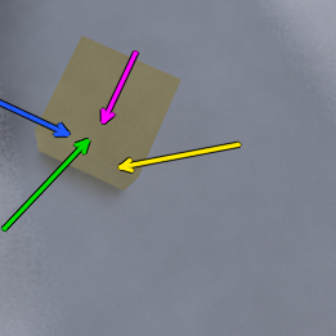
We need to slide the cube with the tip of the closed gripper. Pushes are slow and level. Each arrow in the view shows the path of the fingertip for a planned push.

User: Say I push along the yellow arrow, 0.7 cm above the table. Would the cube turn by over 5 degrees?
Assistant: Yes
